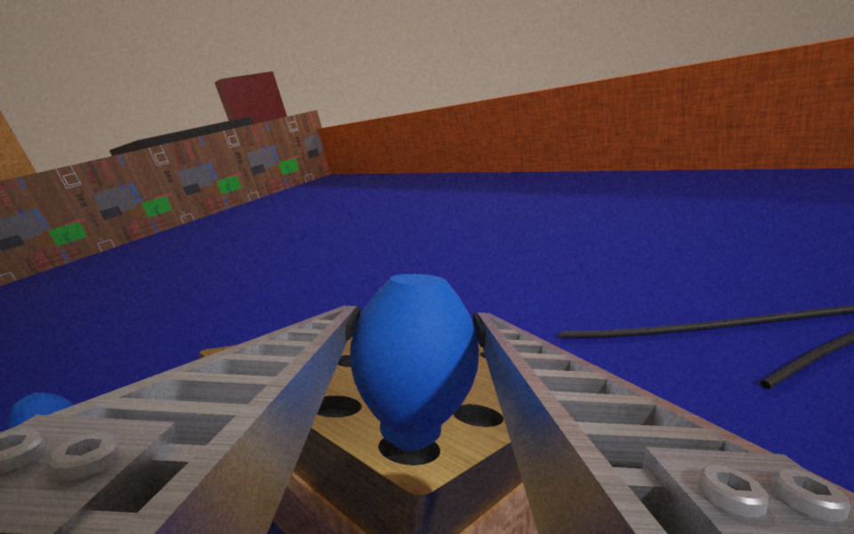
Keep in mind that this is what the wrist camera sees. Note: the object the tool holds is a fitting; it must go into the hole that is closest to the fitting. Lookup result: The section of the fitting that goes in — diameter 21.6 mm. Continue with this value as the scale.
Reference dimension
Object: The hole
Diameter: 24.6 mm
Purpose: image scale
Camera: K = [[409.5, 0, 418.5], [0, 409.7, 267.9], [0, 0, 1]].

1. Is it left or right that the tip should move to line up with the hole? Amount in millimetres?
0 mm
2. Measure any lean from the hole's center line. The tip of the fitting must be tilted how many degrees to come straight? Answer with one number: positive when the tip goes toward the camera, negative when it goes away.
+5°
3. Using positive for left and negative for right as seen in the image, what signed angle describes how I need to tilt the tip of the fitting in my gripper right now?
2°
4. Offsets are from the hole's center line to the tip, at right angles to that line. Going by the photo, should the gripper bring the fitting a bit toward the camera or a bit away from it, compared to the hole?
A bit away from the camera, 16 mm.
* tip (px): (409, 439)
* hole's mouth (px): (409, 447)
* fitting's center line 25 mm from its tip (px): (413, 373)
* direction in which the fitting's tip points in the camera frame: [-0.05, 0.98, 0.18]
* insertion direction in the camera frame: [-0.09, 0.99, 0.08]
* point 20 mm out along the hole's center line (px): (413, 398)
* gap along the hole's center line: 11 mm
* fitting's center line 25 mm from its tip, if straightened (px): (416, 371)
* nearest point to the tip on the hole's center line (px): (411, 420)
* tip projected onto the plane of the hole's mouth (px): (407, 470)
